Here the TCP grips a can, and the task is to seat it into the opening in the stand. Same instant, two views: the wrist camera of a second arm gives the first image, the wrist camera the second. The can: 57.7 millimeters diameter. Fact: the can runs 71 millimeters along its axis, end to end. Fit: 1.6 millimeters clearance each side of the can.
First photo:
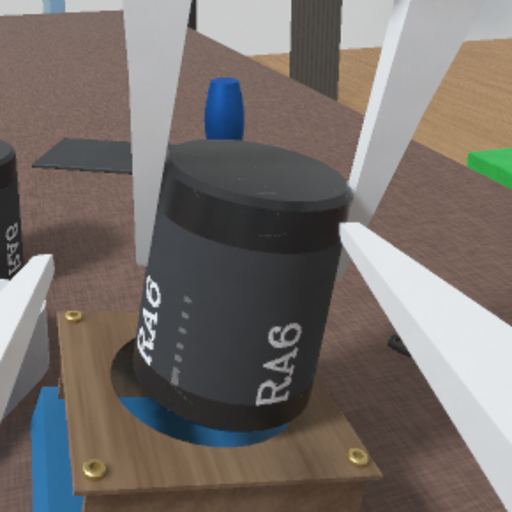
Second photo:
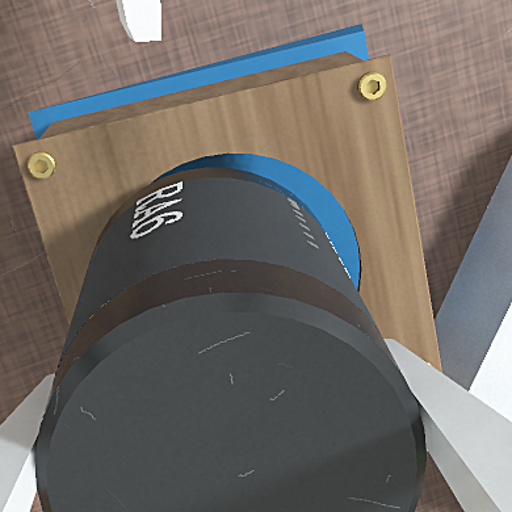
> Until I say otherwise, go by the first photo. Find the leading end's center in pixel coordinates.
(220, 374)
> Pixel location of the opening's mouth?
(204, 379)
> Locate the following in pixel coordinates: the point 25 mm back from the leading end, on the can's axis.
(233, 304)
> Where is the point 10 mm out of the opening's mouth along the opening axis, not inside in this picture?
(208, 352)
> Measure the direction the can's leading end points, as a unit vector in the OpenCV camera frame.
[-0.14, 0.97, 0.21]
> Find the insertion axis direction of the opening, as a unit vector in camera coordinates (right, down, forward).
[-0.14, 0.97, 0.21]
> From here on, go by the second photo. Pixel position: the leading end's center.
(212, 284)
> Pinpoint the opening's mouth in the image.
(233, 278)
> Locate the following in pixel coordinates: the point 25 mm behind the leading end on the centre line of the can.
(217, 334)
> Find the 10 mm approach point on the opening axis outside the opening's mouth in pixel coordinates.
(236, 295)
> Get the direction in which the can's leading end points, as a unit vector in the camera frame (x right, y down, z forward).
[-0.03, -0.29, 0.96]
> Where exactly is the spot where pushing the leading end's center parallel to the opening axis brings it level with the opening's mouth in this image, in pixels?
(212, 280)
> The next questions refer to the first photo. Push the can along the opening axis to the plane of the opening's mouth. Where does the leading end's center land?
(219, 380)
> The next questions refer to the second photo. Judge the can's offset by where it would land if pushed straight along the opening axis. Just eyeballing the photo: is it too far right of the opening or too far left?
It's too far left.
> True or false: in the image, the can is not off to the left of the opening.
False
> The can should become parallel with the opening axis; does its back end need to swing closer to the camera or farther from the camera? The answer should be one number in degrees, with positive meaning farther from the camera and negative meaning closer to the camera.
0
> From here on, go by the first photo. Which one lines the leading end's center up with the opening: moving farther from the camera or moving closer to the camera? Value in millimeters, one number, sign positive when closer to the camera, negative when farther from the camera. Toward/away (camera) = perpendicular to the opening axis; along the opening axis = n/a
1.2
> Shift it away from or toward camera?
Toward
